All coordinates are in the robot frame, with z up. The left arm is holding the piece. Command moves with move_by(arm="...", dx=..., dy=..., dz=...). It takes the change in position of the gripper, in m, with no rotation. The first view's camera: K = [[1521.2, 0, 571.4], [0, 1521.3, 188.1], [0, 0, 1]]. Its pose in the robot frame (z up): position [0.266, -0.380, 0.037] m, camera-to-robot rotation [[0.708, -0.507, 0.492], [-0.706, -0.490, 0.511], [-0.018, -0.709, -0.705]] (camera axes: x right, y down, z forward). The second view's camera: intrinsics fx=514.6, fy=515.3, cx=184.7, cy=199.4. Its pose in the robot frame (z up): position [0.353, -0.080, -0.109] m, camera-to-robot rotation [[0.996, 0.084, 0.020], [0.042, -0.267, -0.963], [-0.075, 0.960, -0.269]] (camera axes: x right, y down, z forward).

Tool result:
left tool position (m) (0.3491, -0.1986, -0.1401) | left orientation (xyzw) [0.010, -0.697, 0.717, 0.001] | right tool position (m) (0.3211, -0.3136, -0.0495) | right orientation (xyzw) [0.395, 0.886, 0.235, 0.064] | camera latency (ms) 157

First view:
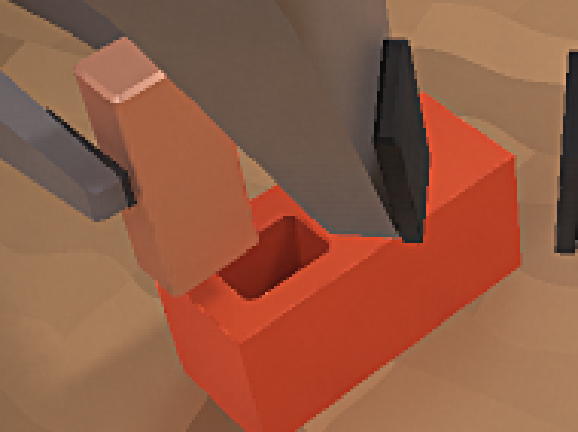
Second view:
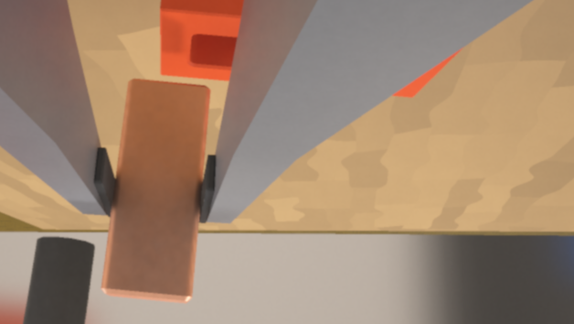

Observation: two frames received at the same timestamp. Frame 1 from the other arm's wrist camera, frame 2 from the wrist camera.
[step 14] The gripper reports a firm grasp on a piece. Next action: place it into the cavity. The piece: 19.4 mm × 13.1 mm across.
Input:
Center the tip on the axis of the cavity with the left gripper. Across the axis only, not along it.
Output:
move_by(arm="left", dx=0.0142, dy=0.0005, dz=0.0000)
